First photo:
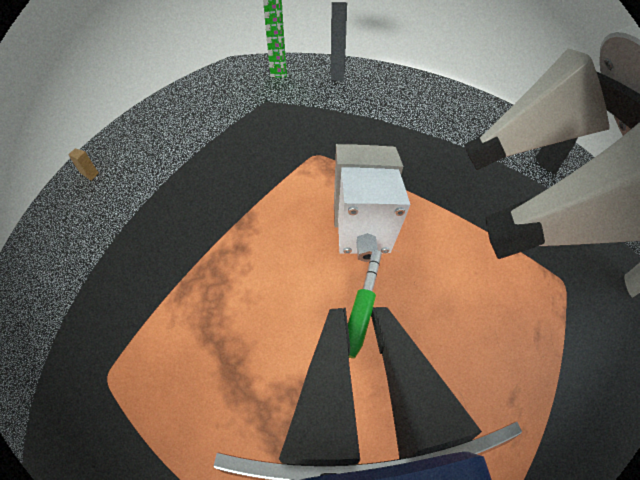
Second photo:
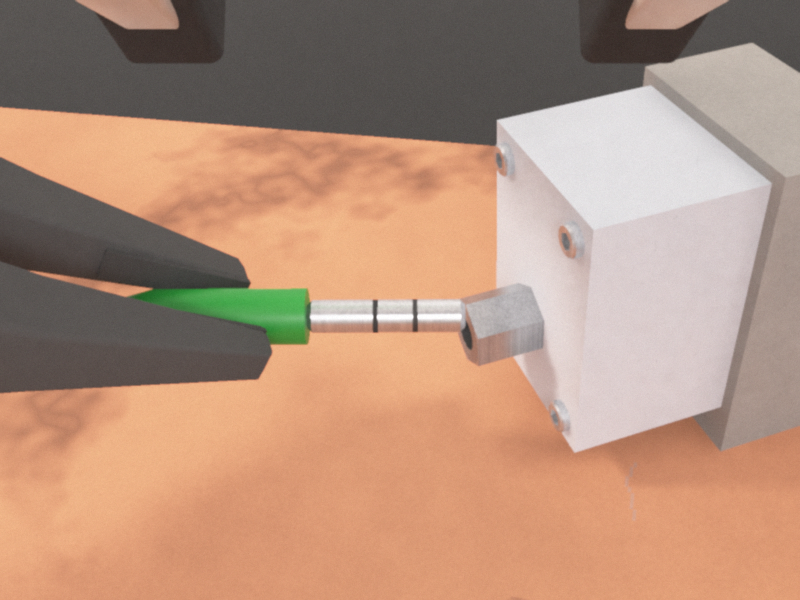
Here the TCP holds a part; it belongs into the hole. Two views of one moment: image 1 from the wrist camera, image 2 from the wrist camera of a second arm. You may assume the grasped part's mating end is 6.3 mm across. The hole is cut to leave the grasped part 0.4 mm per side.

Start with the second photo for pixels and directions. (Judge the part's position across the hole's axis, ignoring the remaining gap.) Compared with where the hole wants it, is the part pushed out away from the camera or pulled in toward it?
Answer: Pulled in

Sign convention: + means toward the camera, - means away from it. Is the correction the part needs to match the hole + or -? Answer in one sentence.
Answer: The correction is -.
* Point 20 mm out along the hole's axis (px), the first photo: (370,284)
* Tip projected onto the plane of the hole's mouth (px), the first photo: (376,249)

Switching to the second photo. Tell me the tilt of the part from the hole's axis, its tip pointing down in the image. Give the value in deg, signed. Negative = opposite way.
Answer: +15

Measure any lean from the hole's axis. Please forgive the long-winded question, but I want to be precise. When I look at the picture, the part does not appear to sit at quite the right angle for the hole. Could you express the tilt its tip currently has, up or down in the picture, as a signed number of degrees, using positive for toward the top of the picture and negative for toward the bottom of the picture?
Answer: -15°
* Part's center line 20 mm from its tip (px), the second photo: (359,316)
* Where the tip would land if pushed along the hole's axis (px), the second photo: (473,313)
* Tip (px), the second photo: (464,315)
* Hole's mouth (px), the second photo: (466,332)
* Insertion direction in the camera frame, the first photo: [0.00, -0.82, 0.58]

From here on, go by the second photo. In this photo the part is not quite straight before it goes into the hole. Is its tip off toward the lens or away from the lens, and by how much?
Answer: Toward the lens, 12°
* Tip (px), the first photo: (377,252)

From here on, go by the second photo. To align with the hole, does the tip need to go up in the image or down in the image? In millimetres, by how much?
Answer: Down, 3.3 mm
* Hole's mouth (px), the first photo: (367,256)
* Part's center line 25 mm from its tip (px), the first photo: (368,286)

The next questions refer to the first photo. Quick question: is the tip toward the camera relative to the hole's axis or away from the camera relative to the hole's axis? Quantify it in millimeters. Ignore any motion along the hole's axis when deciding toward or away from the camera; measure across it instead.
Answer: Toward, 7.4 mm

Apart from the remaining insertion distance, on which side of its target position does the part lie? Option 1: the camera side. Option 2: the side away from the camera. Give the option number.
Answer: 1

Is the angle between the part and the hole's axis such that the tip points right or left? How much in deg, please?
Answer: Right, 17°

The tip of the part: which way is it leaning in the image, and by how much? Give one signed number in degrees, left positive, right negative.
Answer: -17°

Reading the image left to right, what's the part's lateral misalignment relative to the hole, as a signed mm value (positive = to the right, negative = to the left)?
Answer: +6.3 mm

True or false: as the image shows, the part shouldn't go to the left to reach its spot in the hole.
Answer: False
